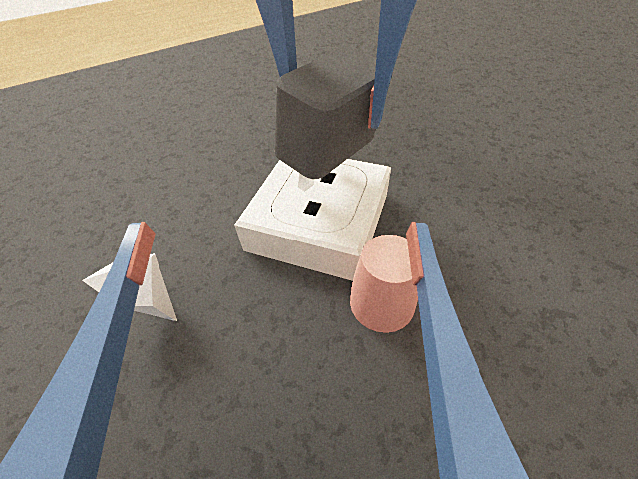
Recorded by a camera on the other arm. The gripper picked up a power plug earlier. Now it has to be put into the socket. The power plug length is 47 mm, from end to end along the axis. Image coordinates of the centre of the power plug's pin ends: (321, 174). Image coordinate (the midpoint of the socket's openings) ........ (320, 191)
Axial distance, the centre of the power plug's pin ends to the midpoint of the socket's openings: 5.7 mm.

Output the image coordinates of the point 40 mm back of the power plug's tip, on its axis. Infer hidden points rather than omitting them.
(335, 92)
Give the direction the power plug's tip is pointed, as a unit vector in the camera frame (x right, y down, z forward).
[-0.12, 0.60, 0.79]
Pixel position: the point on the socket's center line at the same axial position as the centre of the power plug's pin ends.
(320, 182)
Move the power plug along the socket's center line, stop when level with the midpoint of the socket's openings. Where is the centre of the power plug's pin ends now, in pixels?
(321, 184)
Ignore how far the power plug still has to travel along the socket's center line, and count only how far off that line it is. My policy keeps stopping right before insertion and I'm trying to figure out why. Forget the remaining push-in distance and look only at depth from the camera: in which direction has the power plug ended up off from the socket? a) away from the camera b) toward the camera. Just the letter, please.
a
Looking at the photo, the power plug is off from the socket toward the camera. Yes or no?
No
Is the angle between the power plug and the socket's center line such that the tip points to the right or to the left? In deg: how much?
left, 9.1 deg
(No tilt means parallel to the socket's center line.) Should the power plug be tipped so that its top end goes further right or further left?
left
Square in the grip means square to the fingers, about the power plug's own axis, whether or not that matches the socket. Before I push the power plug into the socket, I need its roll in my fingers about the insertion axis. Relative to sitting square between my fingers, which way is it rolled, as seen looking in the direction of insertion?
Clockwise
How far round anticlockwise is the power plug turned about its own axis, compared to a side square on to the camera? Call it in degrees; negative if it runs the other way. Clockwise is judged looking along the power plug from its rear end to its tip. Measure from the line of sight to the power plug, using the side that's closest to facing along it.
-32.4
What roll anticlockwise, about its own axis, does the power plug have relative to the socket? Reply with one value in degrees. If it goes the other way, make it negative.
-19.5
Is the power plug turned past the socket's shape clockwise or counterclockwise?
clockwise
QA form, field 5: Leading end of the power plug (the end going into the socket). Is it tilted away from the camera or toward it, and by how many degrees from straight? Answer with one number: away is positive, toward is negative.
3.3°
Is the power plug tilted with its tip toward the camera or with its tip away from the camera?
It's tilted 3.3° with its tip away from the camera.
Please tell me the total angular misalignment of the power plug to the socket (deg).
9.7 deg
